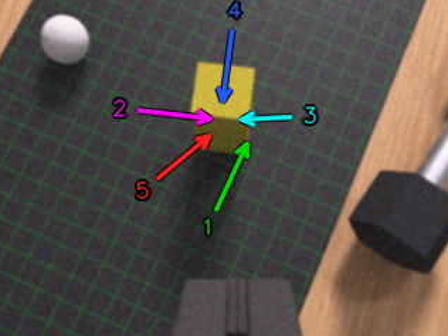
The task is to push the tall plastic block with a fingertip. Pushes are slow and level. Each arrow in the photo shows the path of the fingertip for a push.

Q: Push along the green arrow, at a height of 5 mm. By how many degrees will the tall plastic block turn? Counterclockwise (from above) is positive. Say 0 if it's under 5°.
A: 19
